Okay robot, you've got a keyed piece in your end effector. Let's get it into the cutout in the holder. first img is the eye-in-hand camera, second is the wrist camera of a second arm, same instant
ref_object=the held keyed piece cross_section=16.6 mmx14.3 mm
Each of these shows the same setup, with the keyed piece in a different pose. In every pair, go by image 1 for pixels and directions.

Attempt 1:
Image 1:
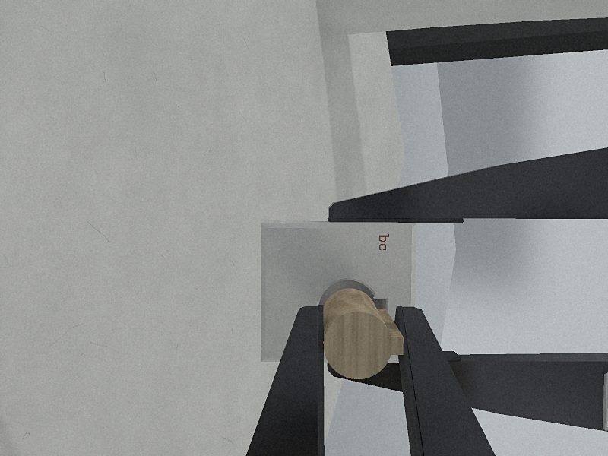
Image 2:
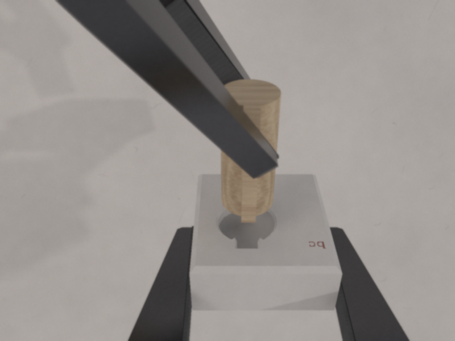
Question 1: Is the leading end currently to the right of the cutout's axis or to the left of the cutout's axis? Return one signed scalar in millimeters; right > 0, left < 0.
0.0

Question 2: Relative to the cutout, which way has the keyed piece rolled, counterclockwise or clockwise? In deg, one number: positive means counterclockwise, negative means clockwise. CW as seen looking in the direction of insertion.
0

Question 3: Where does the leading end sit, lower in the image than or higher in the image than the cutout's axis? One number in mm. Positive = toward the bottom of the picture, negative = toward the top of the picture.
0.0

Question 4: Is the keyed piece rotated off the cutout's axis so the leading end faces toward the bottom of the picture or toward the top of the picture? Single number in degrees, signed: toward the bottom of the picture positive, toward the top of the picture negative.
0
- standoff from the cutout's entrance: 7.9 mm

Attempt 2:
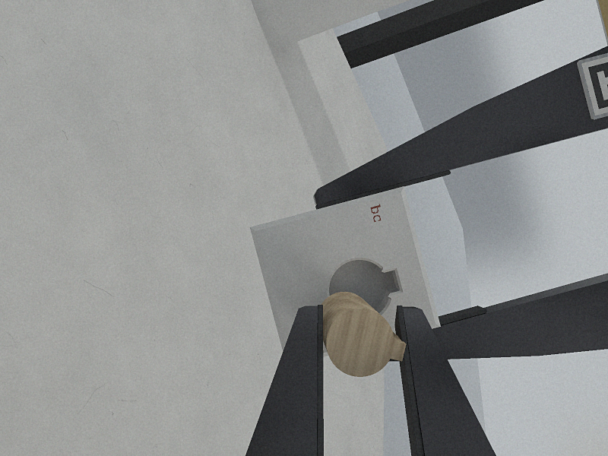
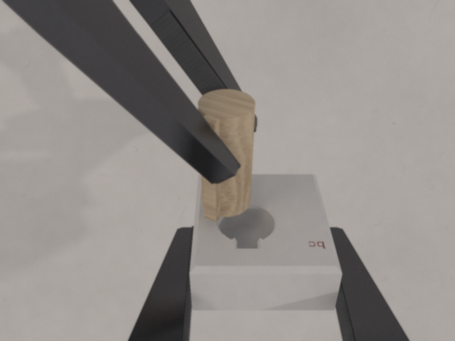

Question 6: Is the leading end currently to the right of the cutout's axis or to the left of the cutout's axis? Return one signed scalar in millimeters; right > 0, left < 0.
-4.3

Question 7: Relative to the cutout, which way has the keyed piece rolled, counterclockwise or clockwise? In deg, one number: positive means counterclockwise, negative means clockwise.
-28

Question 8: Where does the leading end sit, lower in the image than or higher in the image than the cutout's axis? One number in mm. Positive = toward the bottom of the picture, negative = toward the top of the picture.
7.1

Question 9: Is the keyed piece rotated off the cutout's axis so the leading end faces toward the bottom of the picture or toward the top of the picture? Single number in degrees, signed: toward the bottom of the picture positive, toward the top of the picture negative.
1
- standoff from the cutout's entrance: 3.0 mm

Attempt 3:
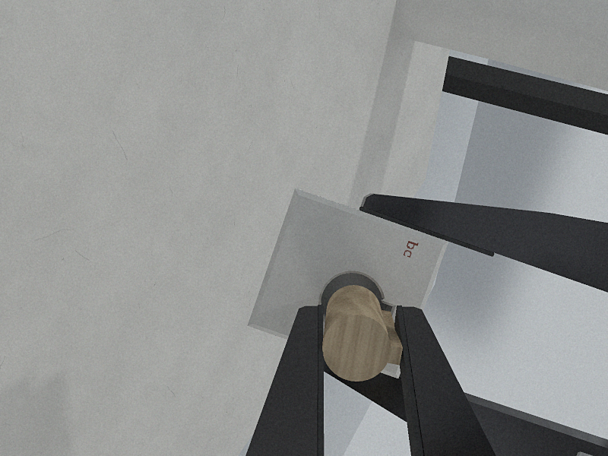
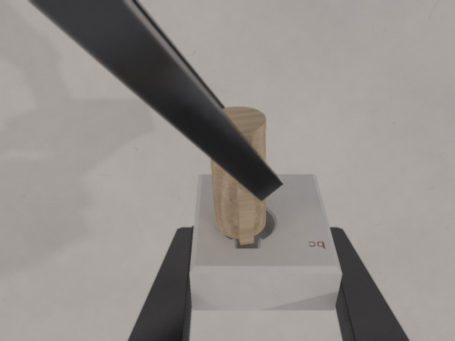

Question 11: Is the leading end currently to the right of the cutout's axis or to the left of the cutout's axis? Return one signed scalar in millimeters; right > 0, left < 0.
0.5

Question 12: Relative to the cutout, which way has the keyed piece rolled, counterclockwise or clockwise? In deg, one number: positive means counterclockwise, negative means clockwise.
9

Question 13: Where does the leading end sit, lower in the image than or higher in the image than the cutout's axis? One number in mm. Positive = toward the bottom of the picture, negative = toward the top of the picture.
2.0

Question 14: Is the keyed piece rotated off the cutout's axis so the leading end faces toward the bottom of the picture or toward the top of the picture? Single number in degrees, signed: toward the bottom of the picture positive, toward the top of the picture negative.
-2
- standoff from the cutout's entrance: 0.7 mm

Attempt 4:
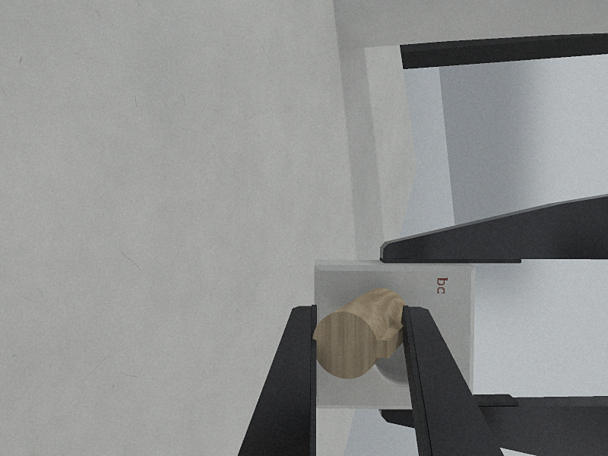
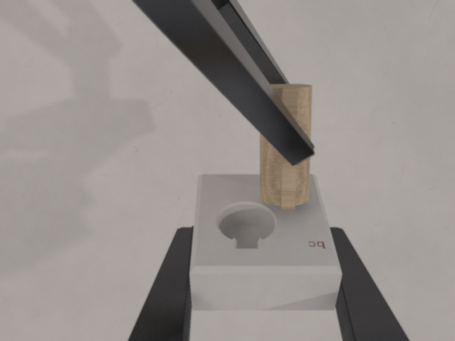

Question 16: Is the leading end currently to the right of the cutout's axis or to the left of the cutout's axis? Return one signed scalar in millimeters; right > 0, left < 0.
-6.5

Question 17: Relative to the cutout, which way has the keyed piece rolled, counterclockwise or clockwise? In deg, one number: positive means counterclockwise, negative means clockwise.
0

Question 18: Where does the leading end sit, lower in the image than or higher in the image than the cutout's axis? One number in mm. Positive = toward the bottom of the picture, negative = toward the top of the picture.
-11.3

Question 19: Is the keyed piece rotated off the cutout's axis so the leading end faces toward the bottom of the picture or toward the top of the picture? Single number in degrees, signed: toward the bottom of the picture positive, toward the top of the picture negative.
-1
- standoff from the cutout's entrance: 3.2 mm

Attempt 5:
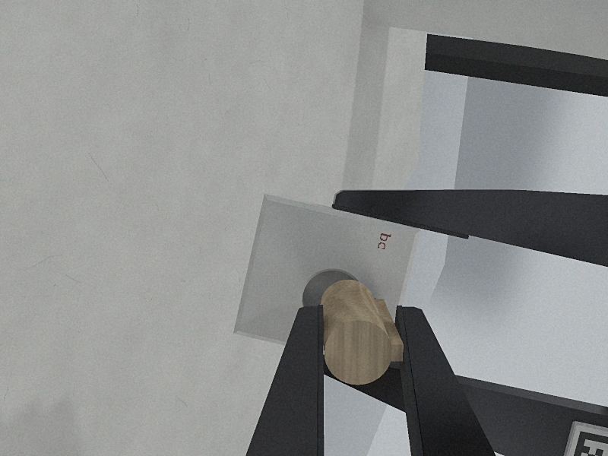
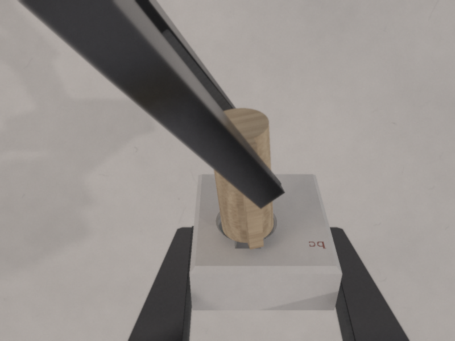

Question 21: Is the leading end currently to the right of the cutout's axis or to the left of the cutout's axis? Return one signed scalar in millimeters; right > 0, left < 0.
3.9

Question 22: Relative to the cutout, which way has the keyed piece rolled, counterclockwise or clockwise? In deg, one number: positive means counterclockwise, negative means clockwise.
13

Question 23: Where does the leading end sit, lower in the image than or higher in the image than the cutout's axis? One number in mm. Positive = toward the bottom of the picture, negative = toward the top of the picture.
0.8

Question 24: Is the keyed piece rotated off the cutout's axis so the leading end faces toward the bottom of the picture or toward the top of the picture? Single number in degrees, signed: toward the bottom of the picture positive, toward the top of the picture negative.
-6
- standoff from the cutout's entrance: 2.6 mm

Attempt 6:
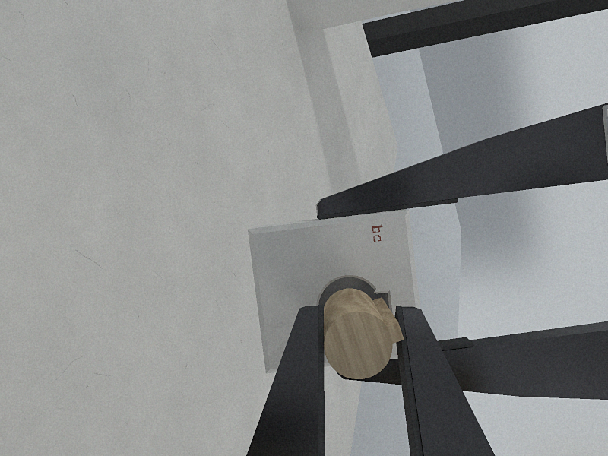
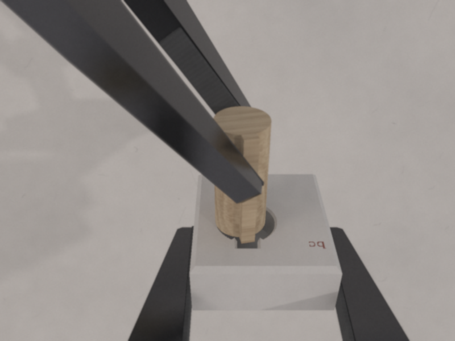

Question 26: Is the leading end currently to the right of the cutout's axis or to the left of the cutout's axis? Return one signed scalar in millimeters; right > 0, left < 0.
0.1

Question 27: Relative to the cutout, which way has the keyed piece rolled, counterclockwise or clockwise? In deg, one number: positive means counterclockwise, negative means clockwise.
12

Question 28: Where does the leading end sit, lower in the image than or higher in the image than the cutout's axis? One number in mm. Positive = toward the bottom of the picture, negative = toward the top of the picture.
1.8

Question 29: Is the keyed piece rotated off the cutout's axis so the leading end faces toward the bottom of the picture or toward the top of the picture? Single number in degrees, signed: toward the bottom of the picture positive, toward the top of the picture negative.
0
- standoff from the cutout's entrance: 0.3 mm
